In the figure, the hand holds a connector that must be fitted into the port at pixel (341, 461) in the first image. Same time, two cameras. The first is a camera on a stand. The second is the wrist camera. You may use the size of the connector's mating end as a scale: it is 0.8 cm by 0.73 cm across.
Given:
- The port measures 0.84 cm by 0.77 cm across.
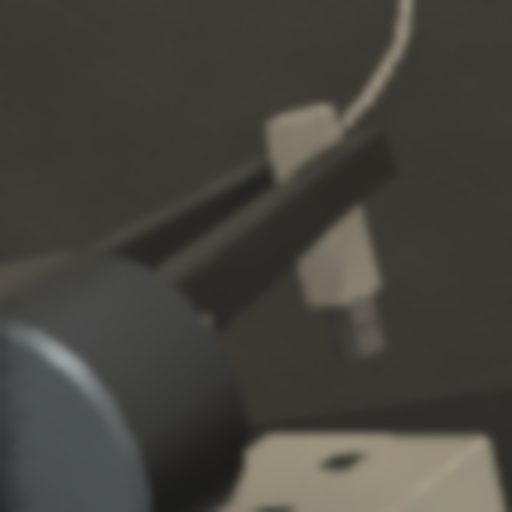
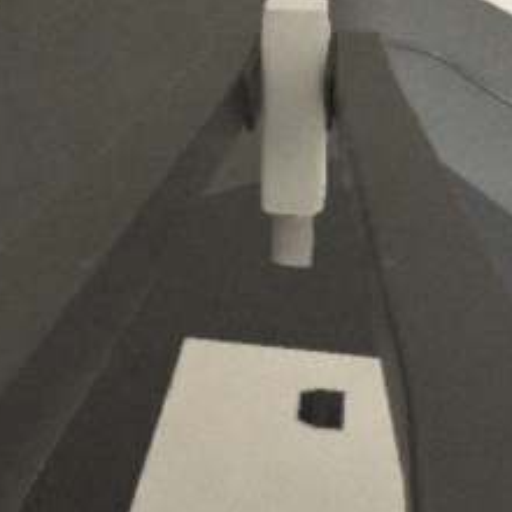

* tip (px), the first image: [359, 355]
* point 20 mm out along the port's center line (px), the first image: [319, 364]
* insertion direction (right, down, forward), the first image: [0.22, 0.95, 0.21]
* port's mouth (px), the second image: [321, 408]
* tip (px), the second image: [293, 255]
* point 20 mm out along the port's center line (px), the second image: [335, 313]
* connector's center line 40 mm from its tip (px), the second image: [296, 56]
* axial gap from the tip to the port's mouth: 12.2 mm
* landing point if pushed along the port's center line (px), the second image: [287, 306]
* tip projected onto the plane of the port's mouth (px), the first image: [371, 412]
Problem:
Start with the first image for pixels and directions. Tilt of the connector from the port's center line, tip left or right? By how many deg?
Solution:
right, 1°
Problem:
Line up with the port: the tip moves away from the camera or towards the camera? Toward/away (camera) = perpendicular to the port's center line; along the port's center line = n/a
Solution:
towards
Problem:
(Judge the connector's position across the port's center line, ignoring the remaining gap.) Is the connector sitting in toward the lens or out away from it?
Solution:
out
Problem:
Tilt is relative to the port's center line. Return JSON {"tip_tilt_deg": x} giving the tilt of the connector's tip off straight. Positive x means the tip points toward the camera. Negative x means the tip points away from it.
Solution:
{"tip_tilt_deg": 7}
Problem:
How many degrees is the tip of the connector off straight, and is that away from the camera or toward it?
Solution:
7°, toward the camera
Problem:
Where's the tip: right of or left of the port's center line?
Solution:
right
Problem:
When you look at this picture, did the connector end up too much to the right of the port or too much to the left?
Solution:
right
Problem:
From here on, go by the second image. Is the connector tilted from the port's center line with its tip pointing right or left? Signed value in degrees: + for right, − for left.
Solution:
5
